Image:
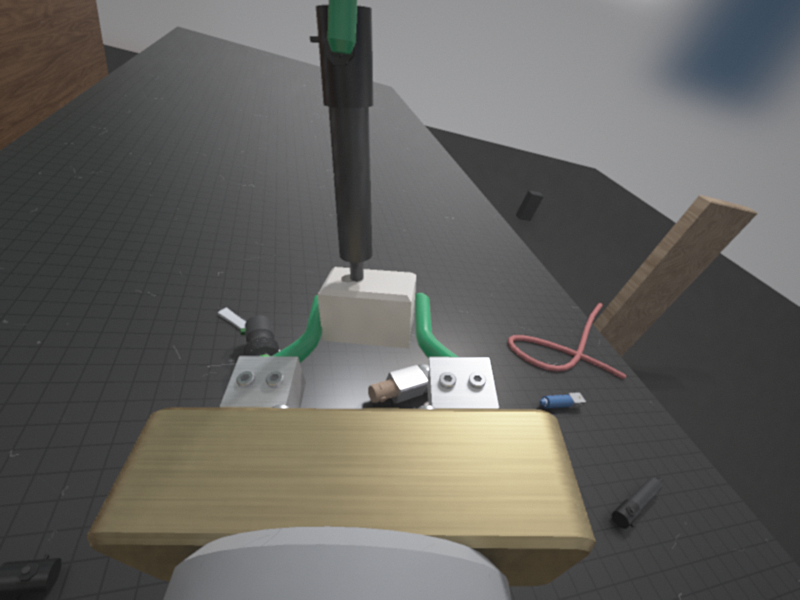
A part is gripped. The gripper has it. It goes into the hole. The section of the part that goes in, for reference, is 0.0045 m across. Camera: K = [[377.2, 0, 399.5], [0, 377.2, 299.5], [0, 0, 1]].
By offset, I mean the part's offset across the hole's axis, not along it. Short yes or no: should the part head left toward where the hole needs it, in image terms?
Yes
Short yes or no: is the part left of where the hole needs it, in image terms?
No
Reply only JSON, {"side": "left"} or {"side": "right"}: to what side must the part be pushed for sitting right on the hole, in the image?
{"side": "left"}
